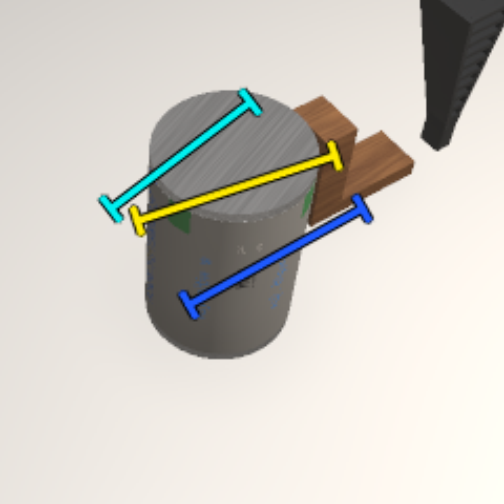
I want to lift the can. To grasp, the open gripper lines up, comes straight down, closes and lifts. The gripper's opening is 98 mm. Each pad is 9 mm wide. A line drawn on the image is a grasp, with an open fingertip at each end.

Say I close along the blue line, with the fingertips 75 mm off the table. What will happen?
It slips out as the fingers close.
